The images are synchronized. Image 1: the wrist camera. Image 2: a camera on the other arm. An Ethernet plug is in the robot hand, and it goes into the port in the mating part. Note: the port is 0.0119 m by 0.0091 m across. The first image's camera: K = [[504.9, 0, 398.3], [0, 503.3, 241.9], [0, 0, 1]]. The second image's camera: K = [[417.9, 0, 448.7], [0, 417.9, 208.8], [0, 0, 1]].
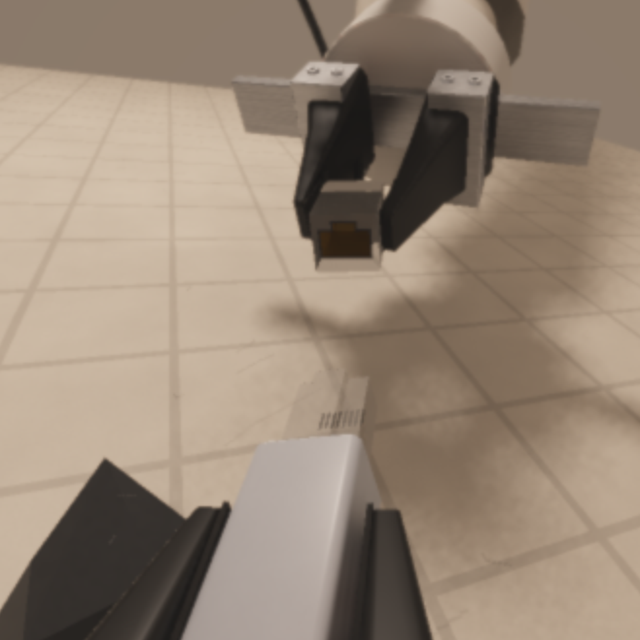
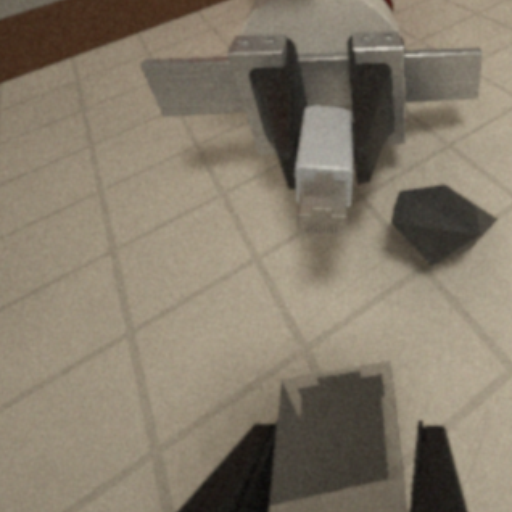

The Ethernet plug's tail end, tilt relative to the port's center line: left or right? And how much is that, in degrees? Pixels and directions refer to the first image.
left, 1 degree

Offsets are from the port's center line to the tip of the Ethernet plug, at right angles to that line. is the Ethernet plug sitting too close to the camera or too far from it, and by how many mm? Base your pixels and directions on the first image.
too far from the camera, 3 mm

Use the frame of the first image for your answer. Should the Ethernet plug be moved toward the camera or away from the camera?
toward the camera

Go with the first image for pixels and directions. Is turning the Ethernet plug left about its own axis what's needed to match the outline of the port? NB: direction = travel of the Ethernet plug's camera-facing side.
no

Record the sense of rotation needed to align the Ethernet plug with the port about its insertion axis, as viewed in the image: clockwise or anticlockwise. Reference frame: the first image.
clockwise
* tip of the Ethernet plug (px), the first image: [339, 394]
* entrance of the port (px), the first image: [345, 244]
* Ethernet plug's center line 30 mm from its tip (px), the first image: [293, 585]
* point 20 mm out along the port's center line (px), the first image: [332, 287]
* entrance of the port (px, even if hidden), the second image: [343, 393]
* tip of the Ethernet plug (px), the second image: [321, 225]
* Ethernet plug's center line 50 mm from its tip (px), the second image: [328, 124]
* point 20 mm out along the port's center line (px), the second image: [341, 295]
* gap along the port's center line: 0.046 m
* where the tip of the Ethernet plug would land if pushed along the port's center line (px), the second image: [317, 411]
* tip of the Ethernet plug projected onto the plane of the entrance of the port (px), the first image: [366, 260]
